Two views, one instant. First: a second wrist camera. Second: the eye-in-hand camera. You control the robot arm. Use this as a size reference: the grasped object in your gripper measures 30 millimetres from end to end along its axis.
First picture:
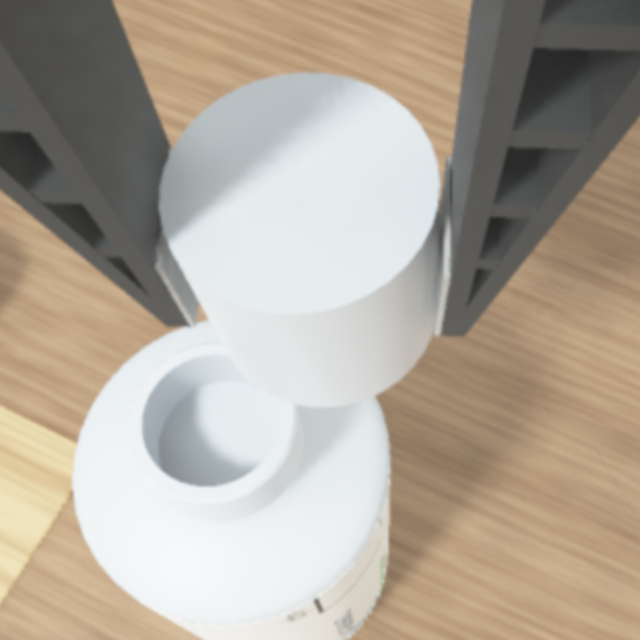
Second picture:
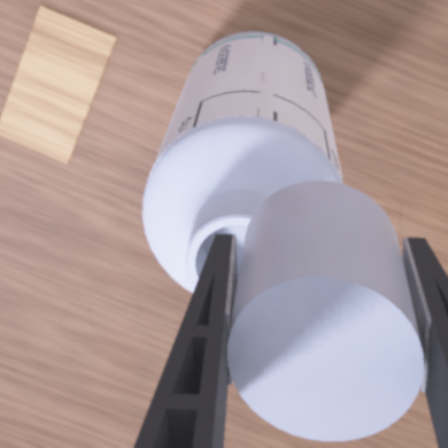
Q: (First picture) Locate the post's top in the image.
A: (211, 418)

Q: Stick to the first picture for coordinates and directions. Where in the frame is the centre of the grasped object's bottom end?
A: (327, 303)

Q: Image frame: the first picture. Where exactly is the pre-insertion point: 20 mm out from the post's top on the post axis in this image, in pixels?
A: (184, 367)

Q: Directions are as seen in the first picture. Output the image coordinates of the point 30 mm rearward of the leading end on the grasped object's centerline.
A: (299, 187)

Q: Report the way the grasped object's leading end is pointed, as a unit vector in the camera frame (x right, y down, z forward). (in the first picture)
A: [0.04, 0.39, 0.92]

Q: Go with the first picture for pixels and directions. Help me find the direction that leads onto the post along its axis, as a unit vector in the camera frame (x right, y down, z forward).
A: [-0.01, 0.41, 0.91]

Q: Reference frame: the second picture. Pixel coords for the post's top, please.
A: (240, 265)

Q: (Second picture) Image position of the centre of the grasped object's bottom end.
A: (320, 249)

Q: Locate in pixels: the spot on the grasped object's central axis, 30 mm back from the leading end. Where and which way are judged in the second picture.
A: (323, 360)

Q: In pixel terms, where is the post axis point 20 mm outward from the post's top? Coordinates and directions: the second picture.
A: (235, 326)

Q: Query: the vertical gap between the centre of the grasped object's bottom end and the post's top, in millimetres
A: 13 mm

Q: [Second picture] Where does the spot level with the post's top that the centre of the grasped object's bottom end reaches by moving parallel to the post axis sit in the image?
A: (316, 214)

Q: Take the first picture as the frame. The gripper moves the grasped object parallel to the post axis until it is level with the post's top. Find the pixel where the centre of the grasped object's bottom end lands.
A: (332, 341)

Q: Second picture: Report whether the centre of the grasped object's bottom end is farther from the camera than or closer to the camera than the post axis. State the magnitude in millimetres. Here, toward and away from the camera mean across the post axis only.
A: Closer, 13 mm

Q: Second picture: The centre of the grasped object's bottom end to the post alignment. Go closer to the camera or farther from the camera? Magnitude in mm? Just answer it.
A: Farther, 13 mm

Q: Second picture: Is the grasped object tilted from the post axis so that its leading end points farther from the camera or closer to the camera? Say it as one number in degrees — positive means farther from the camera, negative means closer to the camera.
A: -1

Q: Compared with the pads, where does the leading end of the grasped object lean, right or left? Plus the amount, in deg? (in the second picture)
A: Right, 3 deg

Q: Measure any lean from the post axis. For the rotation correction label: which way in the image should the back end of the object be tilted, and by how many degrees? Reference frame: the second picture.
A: Right, 3°

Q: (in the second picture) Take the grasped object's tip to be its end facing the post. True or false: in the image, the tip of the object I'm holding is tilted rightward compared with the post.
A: True
